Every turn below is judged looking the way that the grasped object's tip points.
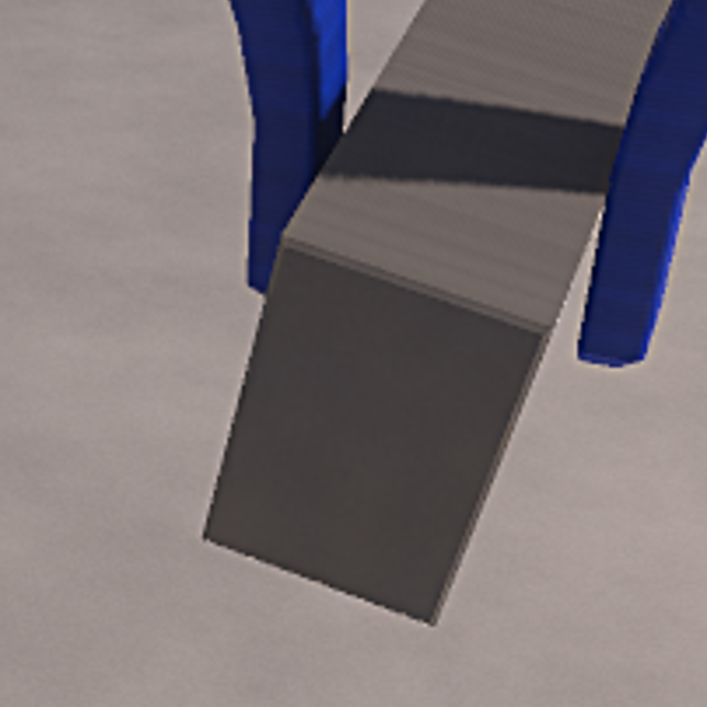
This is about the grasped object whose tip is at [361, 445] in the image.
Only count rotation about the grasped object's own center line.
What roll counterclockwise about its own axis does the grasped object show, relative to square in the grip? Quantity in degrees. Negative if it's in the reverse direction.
9
